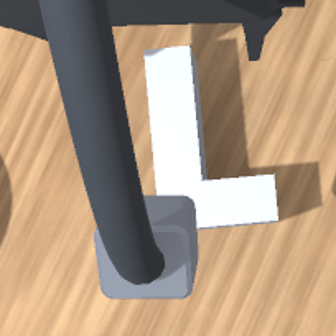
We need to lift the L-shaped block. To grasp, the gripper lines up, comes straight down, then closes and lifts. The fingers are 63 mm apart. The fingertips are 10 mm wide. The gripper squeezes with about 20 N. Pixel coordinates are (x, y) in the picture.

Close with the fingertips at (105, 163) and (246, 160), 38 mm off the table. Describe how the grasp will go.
The fingers miss it, and close on air.
